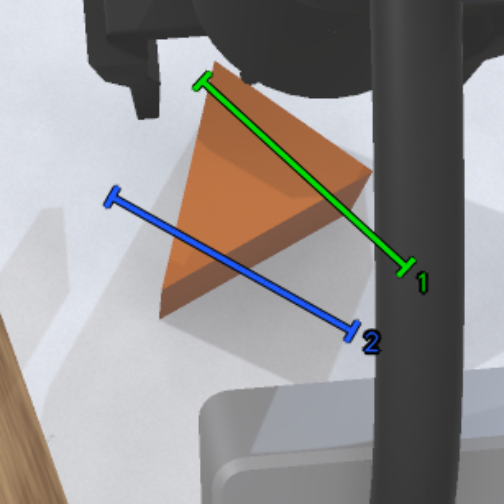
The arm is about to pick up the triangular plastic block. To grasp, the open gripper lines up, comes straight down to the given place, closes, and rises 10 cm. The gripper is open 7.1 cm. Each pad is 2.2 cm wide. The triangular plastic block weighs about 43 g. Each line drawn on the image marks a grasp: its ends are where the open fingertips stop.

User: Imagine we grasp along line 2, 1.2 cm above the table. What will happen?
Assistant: It's held firmly, and lifts cleanly.
